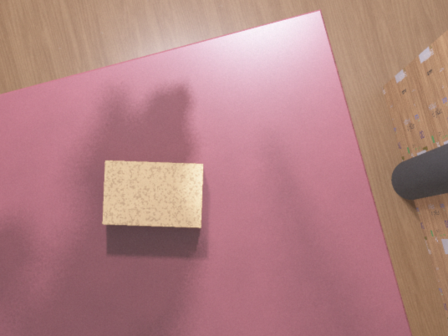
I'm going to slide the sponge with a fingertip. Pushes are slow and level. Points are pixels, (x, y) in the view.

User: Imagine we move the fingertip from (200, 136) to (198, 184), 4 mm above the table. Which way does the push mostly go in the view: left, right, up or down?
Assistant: down

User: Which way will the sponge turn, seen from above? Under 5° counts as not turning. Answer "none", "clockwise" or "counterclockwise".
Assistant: clockwise
